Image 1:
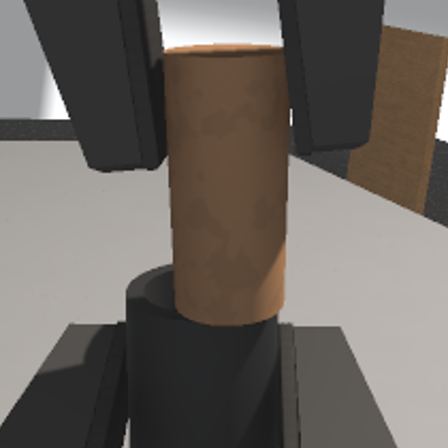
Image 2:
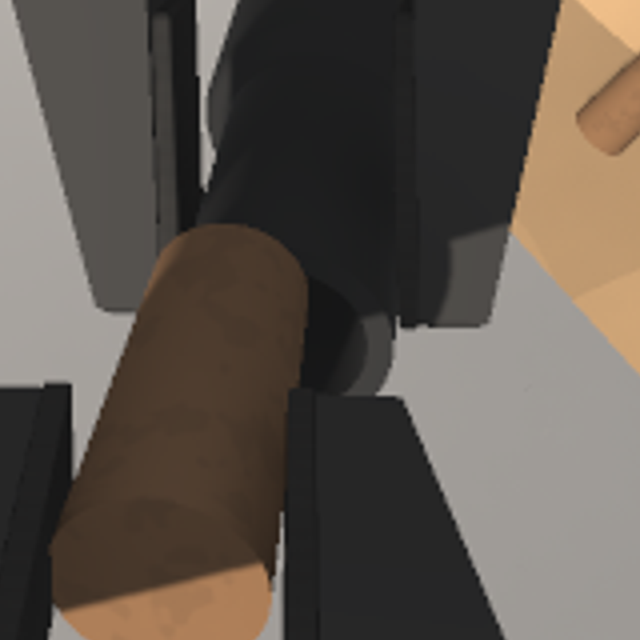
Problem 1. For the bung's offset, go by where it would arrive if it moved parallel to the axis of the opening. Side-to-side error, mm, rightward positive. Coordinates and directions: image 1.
3 mm
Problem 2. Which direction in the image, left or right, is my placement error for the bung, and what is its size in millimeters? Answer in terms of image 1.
Right, 3 mm
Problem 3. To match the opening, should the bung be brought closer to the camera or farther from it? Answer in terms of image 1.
Farther
